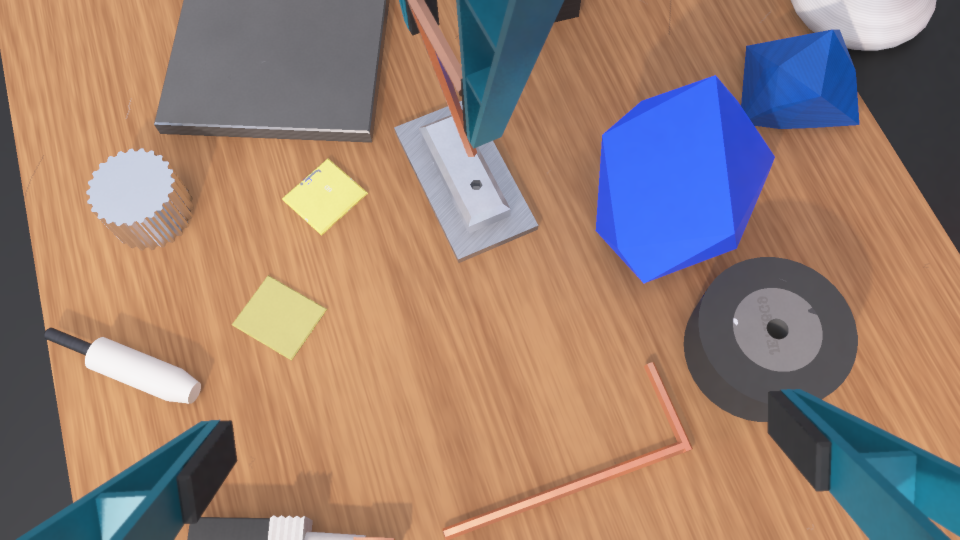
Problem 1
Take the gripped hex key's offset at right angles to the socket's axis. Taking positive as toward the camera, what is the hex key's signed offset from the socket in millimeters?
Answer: +2 mm

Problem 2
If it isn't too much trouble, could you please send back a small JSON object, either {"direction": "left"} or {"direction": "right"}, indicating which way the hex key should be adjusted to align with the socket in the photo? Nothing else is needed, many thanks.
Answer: {"direction": "right"}

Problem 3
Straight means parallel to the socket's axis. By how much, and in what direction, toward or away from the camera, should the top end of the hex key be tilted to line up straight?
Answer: 4° away from the camera

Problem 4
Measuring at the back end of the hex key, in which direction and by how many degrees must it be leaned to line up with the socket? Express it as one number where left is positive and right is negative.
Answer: -8°

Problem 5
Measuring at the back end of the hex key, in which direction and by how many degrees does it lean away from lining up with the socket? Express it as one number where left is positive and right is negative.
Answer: +8°

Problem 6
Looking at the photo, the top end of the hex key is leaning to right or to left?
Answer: left
